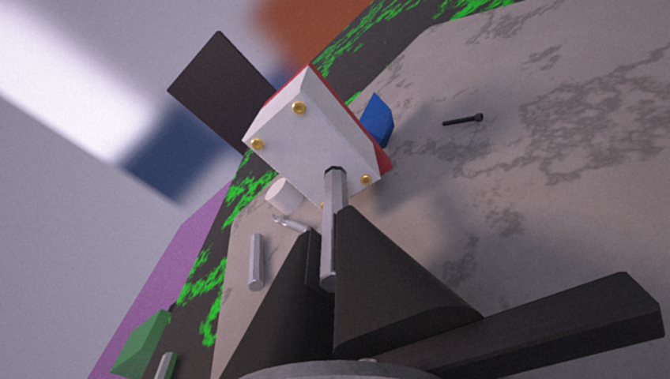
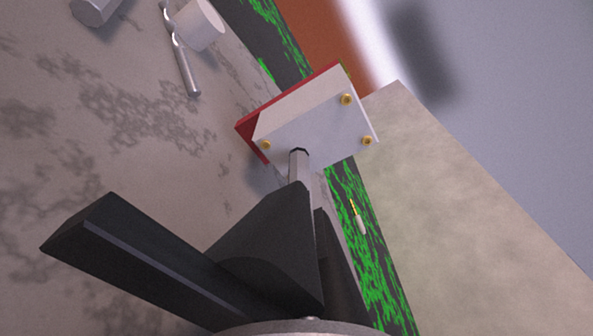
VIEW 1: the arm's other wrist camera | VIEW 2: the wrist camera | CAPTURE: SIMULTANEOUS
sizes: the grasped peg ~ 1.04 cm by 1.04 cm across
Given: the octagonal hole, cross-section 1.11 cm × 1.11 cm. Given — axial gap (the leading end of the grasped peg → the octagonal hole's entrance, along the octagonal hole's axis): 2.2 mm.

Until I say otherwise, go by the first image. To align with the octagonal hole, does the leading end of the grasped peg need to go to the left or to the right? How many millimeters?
0.0 mm
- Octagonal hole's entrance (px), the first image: (335, 175)
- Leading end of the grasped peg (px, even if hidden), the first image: (335, 178)
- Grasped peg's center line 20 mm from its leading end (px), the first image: (335, 204)
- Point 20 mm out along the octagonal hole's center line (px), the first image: (335, 201)
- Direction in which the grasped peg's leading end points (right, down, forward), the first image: [0.00, -0.60, 0.80]
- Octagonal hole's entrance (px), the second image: (298, 155)
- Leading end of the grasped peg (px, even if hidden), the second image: (298, 158)
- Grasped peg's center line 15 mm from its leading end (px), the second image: (299, 175)
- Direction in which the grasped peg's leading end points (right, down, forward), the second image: [0.00, -0.60, 0.80]
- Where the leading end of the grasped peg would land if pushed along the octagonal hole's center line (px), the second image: (298, 155)
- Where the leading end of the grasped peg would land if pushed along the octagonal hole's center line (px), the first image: (335, 175)
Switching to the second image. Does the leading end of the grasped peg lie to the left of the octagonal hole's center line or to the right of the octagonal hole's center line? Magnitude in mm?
0.0 mm
